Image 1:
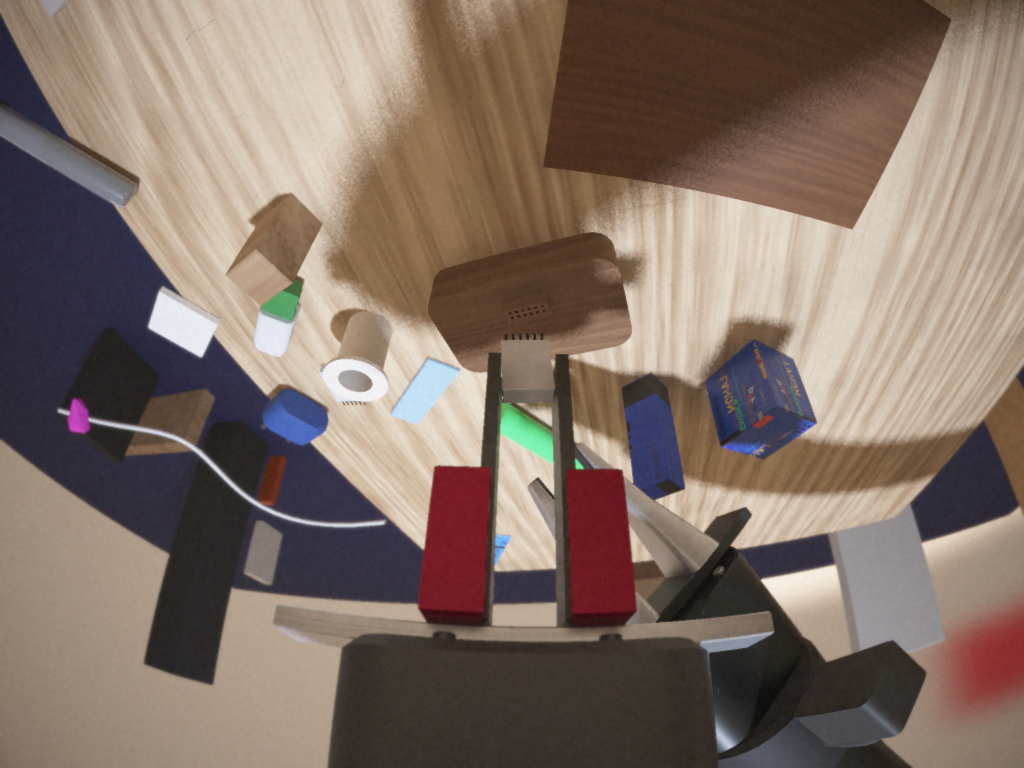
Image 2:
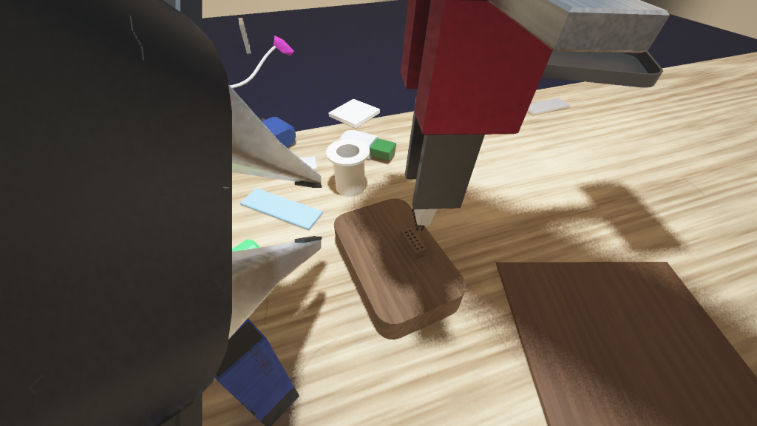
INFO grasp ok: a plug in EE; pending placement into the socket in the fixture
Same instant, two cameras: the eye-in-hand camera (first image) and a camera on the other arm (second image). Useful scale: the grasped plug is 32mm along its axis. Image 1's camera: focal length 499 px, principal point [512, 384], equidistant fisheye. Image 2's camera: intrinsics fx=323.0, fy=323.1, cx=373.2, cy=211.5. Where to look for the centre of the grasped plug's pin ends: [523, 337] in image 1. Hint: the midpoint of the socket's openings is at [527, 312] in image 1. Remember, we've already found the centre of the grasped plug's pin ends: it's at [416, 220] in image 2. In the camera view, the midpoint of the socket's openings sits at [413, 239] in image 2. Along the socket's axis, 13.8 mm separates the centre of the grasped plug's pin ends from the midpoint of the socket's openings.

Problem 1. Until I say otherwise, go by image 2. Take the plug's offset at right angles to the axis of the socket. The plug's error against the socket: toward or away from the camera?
Away

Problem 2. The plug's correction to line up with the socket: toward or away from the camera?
Toward

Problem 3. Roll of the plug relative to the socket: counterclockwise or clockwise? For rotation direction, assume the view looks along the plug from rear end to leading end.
clockwise

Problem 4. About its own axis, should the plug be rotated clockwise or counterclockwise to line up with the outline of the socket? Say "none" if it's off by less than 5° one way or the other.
counterclockwise

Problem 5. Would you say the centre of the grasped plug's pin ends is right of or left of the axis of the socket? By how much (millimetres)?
0 mm

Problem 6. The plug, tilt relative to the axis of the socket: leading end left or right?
left
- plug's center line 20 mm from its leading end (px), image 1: [526, 372]
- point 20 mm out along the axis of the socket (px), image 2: [416, 213]
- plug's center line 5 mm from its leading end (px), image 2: [419, 214]
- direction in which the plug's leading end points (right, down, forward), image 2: [-0.19, 0.66, 0.72]
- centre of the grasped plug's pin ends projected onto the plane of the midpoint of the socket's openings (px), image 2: [414, 237]
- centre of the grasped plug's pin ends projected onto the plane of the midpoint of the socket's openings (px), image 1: [524, 310]
